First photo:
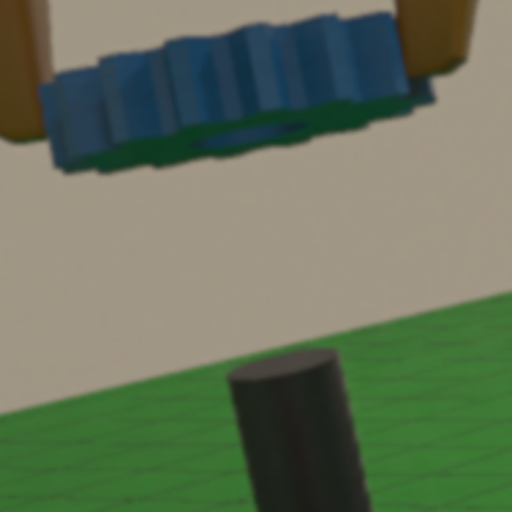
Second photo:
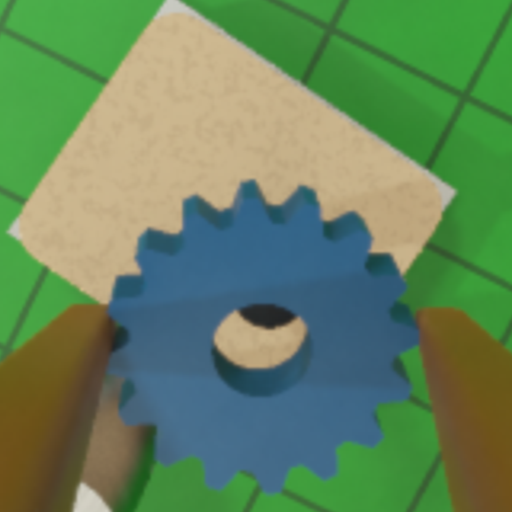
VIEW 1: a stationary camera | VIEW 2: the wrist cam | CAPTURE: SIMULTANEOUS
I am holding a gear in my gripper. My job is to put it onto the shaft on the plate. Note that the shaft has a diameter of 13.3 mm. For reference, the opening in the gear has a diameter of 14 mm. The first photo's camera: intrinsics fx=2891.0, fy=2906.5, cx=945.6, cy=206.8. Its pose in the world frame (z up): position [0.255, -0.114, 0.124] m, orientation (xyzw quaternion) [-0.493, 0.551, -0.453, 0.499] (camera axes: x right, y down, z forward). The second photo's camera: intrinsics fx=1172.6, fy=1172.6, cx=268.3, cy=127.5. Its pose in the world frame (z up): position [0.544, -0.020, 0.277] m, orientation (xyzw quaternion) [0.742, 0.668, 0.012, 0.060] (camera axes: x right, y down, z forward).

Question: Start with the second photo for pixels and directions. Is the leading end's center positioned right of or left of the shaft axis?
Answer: Left
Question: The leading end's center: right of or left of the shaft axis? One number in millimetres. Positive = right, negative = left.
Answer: -1.6
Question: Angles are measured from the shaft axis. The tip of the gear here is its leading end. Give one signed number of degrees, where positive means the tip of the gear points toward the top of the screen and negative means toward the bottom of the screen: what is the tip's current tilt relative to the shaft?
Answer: 12
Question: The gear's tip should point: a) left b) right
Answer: b
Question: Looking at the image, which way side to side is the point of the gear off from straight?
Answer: Left
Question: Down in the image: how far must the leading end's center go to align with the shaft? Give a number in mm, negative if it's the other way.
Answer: -0.9
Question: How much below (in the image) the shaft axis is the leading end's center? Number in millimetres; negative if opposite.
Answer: +0.9
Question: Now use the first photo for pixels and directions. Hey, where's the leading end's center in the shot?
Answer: [249, 135]
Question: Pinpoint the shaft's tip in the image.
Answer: [282, 363]
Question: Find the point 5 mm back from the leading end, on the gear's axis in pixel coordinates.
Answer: [240, 92]
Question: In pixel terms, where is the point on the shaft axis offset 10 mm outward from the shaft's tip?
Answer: [264, 280]
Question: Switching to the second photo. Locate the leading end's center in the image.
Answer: [258, 324]
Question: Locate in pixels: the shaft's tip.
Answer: [269, 290]
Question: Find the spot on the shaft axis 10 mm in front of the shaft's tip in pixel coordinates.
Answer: [269, 299]
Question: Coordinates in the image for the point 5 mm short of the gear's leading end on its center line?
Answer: [260, 337]
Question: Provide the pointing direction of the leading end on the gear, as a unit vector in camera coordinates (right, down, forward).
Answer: [-0.06, -0.22, 0.97]
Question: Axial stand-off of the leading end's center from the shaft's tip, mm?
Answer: 26.8 mm
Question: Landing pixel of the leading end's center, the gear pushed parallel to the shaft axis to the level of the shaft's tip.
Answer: [260, 295]
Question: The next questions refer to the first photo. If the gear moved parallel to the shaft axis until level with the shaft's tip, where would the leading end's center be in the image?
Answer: [298, 359]
